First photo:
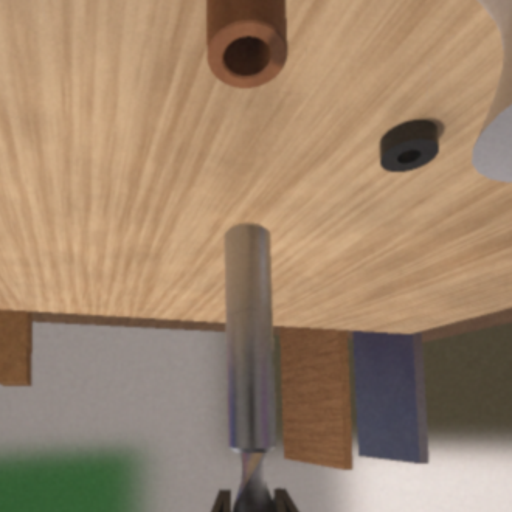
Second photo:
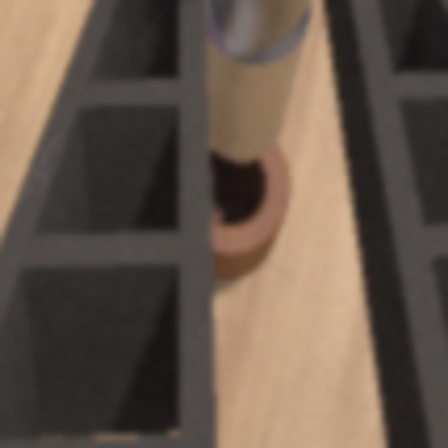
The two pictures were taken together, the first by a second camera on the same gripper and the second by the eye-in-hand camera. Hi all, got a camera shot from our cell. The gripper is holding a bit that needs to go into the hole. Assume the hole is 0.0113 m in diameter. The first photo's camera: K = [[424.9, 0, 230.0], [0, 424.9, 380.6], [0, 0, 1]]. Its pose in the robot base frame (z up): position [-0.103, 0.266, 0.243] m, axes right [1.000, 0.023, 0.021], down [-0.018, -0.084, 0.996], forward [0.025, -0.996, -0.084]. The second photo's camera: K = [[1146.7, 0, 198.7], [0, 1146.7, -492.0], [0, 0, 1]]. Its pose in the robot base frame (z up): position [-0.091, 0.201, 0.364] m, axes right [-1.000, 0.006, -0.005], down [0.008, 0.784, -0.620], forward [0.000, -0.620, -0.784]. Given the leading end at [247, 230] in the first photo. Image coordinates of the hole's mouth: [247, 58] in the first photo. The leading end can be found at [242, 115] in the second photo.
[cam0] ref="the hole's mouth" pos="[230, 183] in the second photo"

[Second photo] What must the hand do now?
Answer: Shift the bit 0.9 mm to the left and 2.0 mm toward the bottom of the picture. Then push it straight in.
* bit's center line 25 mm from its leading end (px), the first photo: [249, 337]
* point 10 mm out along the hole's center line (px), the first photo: [248, 98]
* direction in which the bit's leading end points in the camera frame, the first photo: [-0.02, -1.00, 0.08]
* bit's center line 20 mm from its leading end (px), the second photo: [246, 78]
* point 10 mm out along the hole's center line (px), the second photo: [231, 172]
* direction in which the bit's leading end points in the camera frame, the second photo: [0.00, 0.63, 0.78]
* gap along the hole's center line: 41.1 mm
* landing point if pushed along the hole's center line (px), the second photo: [235, 168]
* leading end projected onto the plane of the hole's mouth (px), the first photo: [243, 65]

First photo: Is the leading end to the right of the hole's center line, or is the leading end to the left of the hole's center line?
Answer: left

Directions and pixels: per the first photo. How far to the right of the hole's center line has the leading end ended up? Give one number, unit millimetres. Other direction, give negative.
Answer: -1.0
